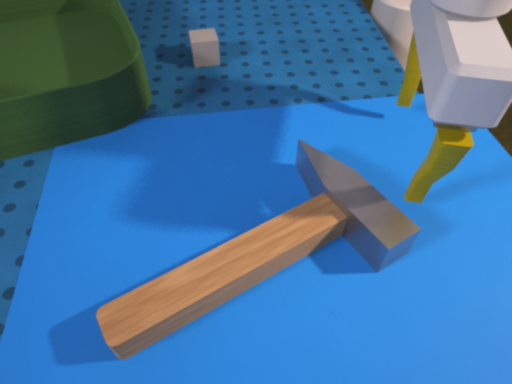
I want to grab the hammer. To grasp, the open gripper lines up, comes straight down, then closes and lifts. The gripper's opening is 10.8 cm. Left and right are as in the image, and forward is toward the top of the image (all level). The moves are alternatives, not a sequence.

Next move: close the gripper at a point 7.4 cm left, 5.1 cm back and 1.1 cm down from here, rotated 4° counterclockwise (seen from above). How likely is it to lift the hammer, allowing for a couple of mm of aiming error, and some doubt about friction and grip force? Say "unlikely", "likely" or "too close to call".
too close to call

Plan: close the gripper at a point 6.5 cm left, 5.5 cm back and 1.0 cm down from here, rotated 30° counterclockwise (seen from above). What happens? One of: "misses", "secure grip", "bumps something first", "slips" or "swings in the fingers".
bumps something first

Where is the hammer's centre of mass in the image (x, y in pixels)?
(342, 211)

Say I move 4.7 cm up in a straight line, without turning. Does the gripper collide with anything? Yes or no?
No

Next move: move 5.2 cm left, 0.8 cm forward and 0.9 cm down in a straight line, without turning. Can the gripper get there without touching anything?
No
